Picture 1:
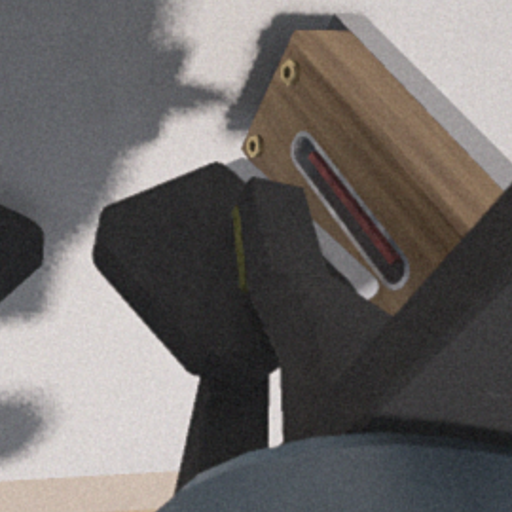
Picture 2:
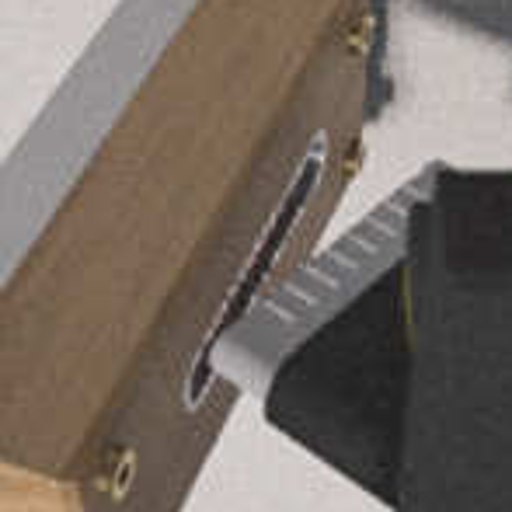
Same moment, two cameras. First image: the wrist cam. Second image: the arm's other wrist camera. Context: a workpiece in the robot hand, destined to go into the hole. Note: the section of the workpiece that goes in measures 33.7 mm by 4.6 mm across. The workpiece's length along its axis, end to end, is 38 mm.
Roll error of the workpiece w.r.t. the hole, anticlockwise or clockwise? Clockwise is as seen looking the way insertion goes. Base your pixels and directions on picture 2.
clockwise

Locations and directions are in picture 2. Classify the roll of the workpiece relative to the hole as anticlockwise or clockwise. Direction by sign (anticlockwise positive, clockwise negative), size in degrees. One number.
-3.0

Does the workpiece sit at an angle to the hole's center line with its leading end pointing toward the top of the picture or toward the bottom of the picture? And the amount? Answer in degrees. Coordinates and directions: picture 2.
14.4 deg up

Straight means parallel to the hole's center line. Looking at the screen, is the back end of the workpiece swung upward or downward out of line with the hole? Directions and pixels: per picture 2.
downward

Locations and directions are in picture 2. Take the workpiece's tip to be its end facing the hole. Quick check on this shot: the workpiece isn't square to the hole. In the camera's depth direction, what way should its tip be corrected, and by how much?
Toward the camera, 13.2°

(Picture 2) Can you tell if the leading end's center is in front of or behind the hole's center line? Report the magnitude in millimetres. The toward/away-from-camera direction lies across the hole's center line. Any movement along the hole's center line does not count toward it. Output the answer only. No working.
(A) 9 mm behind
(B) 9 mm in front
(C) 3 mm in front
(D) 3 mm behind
C

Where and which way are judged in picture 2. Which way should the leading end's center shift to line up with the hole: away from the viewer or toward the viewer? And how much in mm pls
3 mm away
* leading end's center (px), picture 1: (303, 224)
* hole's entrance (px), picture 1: (345, 205)
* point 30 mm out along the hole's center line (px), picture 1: (195, 219)
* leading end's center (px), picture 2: (331, 258)
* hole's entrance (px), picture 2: (260, 263)
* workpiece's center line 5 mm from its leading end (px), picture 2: (373, 283)
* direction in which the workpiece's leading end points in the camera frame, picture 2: [-0.72, -0.50, 0.48]
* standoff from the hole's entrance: 7 mm
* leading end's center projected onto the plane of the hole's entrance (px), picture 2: (259, 238)
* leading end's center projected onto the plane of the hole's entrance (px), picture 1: (336, 220)
